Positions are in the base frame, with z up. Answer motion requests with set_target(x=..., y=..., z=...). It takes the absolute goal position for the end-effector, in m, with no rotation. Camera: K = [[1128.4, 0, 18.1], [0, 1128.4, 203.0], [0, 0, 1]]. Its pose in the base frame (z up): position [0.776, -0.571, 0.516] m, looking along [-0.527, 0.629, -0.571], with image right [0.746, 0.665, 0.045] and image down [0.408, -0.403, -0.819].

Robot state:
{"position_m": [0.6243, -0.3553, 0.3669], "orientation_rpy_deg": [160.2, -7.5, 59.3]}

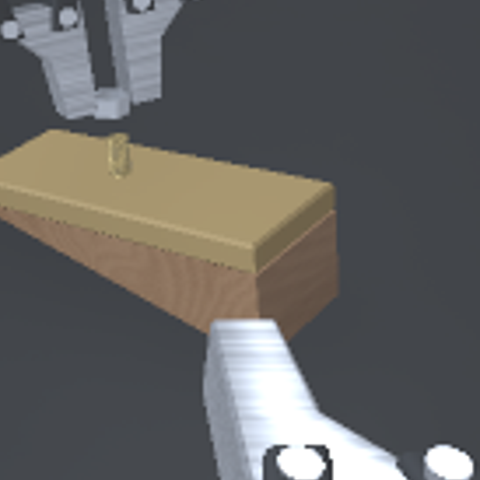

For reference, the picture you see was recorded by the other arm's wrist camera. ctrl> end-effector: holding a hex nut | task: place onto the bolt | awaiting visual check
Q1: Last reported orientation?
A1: [160.2, -7.5, 59.3]
